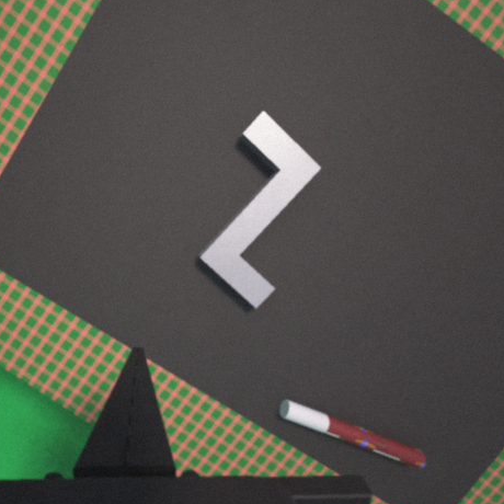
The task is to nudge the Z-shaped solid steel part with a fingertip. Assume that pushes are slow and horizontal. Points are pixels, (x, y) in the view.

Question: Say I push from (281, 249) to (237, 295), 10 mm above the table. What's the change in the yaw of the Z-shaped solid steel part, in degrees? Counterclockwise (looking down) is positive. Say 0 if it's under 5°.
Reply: -12
